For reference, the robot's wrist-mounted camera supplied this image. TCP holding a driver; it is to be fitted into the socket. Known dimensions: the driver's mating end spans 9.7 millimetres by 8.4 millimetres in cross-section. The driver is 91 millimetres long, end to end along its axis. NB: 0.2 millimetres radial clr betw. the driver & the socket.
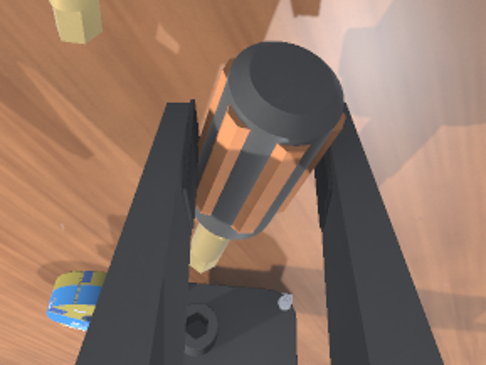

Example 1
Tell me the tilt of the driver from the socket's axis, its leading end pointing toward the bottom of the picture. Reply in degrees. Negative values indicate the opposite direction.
-1
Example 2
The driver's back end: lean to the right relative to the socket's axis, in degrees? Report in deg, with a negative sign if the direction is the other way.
+10
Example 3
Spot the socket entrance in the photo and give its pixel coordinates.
(196, 325)
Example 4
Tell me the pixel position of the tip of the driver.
(201, 257)
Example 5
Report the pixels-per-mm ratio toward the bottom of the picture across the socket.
2.8
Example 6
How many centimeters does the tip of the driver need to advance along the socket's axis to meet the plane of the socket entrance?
Hard to tell when looking along the axis: probably 6.70 to 9.20 cm. A look from the side would help.
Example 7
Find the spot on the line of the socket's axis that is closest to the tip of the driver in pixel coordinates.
(197, 258)
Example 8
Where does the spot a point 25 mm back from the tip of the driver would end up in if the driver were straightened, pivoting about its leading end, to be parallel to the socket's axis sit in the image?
(202, 221)
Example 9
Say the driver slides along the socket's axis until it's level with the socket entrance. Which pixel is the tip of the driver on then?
(199, 323)
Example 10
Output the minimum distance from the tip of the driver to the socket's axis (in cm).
0.12
